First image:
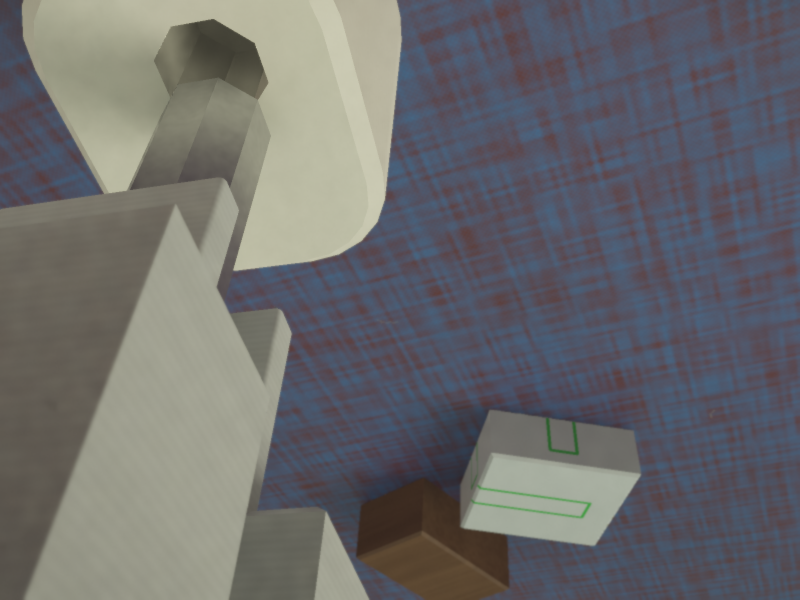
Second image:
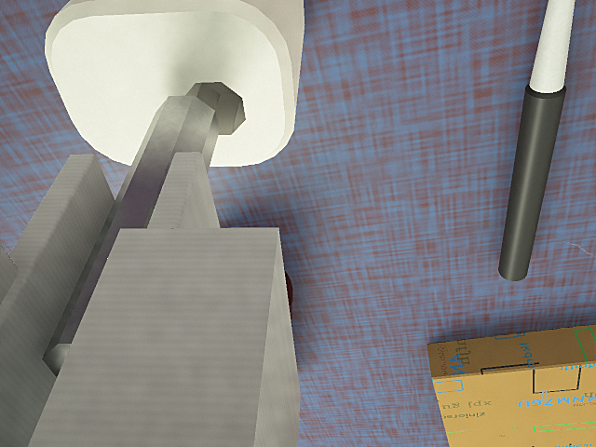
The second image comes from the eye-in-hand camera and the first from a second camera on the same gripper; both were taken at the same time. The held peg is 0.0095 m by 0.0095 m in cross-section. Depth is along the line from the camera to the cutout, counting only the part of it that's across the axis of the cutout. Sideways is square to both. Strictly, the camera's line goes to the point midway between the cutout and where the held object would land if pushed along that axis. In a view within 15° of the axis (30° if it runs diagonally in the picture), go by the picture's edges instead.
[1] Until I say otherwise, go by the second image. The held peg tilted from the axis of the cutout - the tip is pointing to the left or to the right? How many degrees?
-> 0°
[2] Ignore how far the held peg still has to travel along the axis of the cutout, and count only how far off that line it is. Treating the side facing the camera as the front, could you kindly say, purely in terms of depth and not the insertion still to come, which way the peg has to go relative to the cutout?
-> Toward the front
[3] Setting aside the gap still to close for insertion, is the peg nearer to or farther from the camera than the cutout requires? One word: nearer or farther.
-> farther
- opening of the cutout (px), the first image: [211, 71]
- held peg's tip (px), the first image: [216, 125]
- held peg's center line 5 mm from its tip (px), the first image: [204, 156]
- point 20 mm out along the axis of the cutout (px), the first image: [157, 204]
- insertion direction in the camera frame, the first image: [0.05, -0.70, 0.71]
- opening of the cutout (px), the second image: [214, 109]
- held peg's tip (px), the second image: [187, 122]
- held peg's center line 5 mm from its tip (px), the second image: [181, 140]
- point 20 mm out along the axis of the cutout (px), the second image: [189, 189]
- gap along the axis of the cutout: 0.004 m
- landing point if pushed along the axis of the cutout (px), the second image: [192, 109]
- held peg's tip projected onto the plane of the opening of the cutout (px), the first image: [223, 105]
